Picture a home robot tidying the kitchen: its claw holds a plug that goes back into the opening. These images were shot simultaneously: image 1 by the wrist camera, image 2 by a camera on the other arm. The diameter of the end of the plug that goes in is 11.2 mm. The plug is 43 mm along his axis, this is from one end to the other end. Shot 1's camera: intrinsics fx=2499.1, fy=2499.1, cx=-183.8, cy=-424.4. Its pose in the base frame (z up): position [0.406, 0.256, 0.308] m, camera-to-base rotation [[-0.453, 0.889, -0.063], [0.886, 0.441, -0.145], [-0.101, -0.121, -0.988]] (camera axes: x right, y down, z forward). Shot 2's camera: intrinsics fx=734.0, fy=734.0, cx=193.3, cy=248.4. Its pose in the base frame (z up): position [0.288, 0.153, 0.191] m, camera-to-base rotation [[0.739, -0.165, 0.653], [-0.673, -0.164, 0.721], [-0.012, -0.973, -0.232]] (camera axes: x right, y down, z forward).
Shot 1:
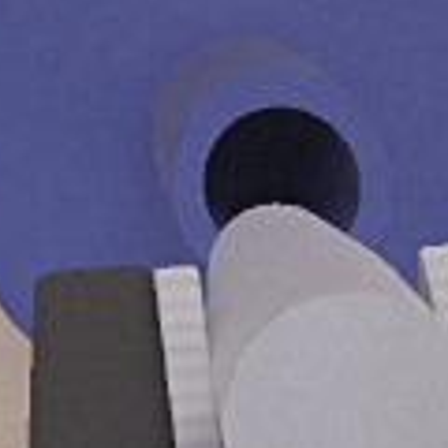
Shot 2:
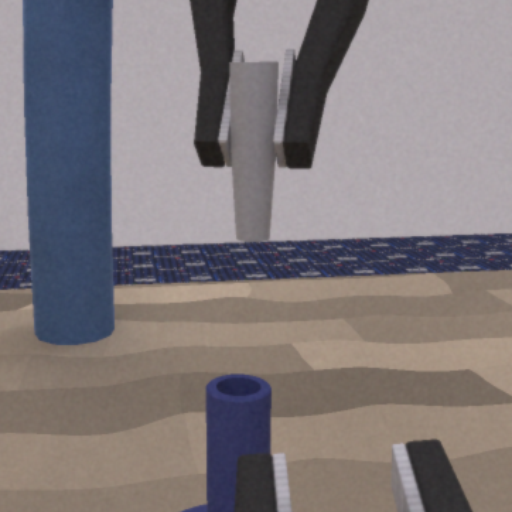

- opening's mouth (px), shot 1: [281, 185]
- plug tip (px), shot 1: [279, 276]
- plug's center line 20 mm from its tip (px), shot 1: [310, 335]
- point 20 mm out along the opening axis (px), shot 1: [306, 220]
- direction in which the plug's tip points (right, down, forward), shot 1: [0.10, 0.12, 0.99]
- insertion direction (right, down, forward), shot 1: [0.10, 0.12, 0.99]
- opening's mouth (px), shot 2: [238, 386]
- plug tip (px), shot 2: [252, 238]
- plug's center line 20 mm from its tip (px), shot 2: [253, 159]
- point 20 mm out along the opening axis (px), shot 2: [238, 315]
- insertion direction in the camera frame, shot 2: [0.01, 0.97, 0.23]
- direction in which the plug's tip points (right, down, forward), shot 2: [0.01, 0.97, 0.23]
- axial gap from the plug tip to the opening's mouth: 41 mm
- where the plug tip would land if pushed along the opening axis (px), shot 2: [251, 387]
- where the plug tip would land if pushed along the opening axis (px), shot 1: [235, 193]

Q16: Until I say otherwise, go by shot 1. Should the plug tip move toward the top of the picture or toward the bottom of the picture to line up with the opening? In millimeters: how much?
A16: 1 mm up

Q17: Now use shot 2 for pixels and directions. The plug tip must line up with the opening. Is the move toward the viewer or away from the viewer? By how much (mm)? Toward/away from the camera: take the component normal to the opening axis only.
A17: 0 mm

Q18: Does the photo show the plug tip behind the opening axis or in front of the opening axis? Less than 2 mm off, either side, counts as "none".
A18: none
